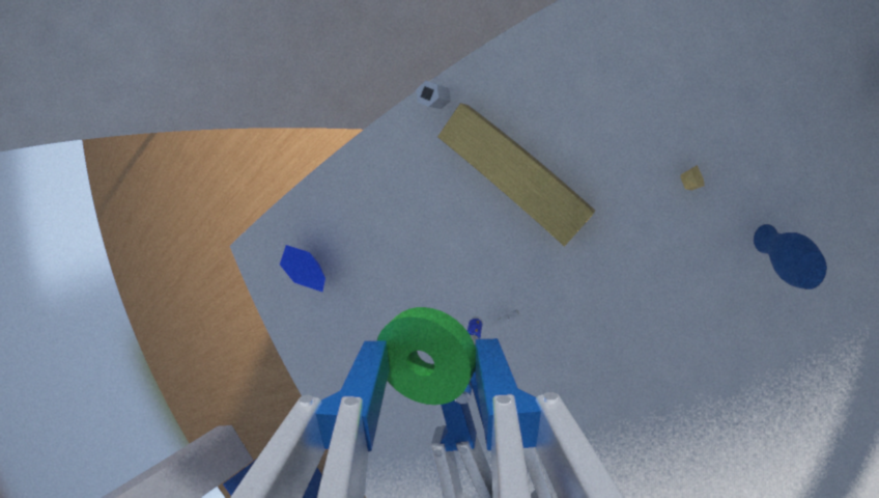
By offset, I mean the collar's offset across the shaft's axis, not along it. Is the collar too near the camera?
Yes
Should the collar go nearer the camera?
No
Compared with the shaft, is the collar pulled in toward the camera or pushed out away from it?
Pulled in
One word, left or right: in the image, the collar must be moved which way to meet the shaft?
right
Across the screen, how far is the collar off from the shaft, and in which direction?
19.8 mm to the left
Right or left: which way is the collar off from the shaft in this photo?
It's off to the left.
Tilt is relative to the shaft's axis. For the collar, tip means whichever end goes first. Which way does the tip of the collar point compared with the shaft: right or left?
Right
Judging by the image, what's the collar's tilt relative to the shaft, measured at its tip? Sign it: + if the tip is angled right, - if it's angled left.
11°
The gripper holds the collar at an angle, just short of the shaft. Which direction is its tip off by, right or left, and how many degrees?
Right, 11 degrees
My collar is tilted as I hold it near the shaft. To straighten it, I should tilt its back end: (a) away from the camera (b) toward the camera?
b
